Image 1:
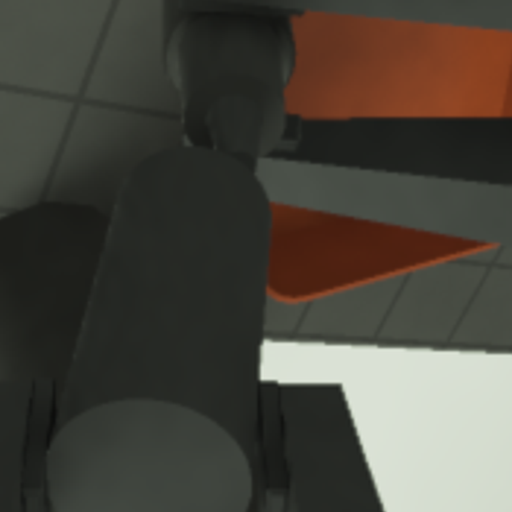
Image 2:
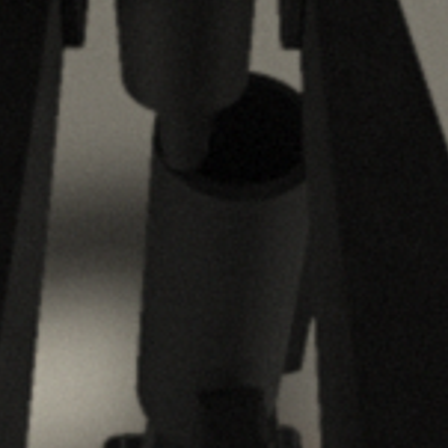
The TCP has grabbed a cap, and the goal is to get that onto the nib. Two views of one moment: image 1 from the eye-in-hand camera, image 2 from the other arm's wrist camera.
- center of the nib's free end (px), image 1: (238, 167)
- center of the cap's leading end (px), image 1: (194, 215)
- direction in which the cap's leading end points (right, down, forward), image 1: [0.02, -0.58, 0.81]
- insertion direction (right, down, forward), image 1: [-0.08, -0.63, 0.77]
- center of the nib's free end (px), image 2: (185, 156)
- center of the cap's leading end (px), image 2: (239, 130)
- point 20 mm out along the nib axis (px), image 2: (184, 300)
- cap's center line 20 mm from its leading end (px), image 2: (223, 255)
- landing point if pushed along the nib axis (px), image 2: (239, 120)
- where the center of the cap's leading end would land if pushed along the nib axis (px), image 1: (193, 209)
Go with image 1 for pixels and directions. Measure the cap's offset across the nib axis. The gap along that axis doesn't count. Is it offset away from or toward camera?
Away
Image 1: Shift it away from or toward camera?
Toward
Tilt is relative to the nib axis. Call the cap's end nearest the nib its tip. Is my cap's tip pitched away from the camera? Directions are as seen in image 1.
Yes.
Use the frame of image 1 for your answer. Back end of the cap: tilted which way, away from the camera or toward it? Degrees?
Toward the camera, 4°
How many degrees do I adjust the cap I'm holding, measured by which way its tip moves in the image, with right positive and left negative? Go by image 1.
-6°
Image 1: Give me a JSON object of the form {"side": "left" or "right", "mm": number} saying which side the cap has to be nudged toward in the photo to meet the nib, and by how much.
{"side": "right", "mm": 5.1}
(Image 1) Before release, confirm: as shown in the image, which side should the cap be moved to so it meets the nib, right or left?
Right
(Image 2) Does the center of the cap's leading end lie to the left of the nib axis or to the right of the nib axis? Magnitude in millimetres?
right, 5.1 mm
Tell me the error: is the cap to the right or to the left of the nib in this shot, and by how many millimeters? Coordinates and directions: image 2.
To the right, 5.1 millimeters
